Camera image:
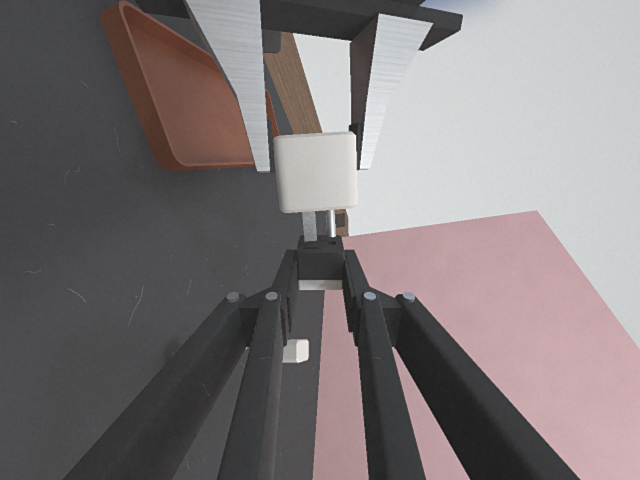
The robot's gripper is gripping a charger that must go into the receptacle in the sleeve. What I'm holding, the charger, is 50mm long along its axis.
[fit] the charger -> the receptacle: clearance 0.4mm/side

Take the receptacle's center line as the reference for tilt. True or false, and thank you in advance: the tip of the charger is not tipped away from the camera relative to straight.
True

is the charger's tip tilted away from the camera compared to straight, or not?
no

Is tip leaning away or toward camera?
toward

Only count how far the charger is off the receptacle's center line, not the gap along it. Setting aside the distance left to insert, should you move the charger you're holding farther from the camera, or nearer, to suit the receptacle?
Farther

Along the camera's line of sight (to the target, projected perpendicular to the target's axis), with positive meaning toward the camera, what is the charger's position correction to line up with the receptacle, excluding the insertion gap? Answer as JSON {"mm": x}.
{"mm": -2}

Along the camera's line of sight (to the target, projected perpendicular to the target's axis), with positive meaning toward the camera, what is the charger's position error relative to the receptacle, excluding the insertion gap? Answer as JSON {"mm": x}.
{"mm": 2}

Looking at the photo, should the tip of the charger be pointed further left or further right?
It should be pointed further left.
